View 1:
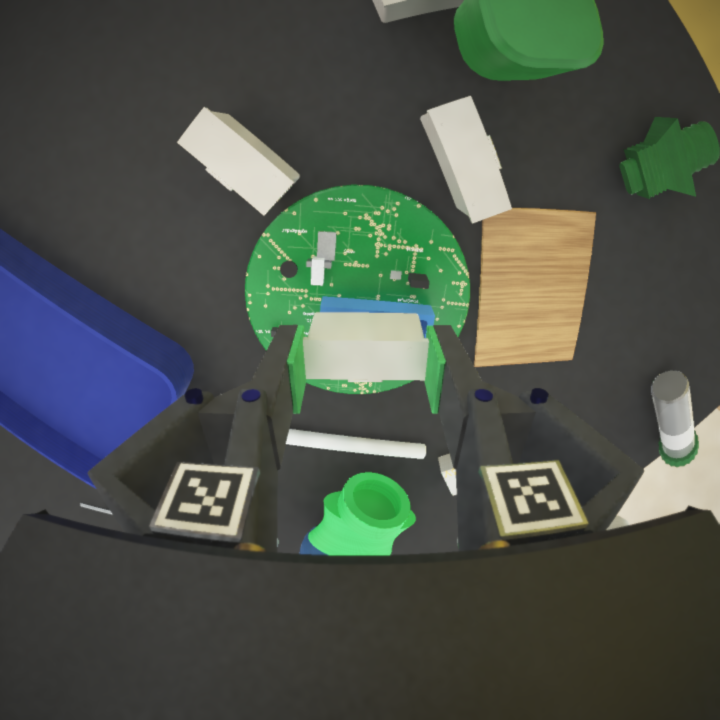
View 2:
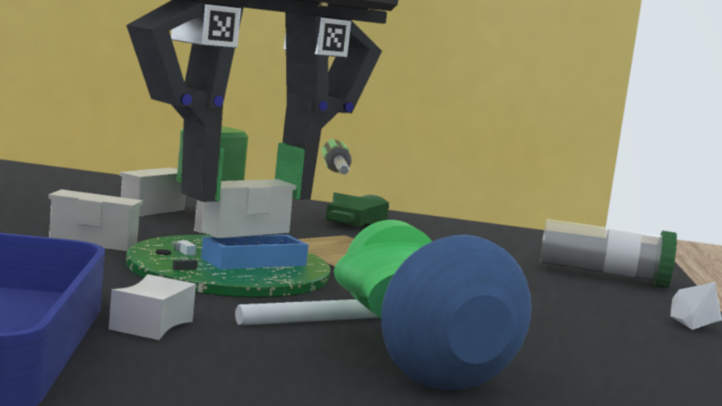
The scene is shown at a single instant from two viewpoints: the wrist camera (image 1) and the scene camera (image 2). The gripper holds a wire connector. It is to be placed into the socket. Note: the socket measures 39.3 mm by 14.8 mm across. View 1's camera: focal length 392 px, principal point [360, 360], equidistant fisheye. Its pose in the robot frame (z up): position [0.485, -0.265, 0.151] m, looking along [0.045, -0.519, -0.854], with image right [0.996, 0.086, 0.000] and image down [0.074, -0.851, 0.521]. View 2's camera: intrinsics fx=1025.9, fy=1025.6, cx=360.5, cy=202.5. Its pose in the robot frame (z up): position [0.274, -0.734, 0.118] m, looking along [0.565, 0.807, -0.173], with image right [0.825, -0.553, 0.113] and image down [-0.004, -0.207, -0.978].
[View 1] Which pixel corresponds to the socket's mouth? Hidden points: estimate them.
[375, 333]

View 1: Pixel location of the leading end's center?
[366, 329]

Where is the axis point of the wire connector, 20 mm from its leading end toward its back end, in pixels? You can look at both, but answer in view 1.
[365, 357]

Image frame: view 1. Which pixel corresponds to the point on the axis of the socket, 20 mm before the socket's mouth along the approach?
[377, 360]

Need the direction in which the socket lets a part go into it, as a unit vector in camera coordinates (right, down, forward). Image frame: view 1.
[0.00, -0.52, 0.85]

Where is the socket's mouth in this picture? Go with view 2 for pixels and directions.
[256, 240]

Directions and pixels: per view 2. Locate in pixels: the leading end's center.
[246, 232]

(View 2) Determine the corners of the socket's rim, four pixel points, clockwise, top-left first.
[209, 237], [285, 235], [301, 243], [224, 245]

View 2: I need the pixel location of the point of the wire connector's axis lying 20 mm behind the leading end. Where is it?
[249, 188]

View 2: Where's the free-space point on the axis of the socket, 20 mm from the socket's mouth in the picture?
[260, 197]

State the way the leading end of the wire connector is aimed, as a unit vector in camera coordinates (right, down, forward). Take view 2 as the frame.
[-0.10, 0.98, 0.19]

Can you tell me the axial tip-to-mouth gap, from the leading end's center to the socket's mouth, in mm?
3.4 mm

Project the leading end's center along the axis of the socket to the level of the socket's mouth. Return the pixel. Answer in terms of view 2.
[245, 239]

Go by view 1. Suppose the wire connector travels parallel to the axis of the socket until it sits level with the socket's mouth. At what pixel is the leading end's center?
[366, 325]

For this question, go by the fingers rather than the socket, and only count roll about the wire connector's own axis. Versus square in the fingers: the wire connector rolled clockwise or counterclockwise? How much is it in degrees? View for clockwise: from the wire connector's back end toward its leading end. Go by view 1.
0°

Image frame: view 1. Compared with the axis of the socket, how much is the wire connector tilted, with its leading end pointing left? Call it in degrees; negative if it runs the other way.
-1

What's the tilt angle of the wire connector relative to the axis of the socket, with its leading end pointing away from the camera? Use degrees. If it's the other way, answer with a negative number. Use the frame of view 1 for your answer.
0

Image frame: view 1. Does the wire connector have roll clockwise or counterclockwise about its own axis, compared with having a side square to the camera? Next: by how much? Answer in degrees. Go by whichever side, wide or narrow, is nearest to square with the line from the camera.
Counterclockwise, 1°

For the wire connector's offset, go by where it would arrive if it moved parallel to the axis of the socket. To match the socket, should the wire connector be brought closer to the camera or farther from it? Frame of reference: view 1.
Farther

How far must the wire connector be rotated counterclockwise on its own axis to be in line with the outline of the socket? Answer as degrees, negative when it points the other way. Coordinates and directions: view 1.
-5

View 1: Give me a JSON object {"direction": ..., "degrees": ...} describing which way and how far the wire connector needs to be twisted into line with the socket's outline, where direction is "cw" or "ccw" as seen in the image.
{"direction": "cw", "degrees": 5}
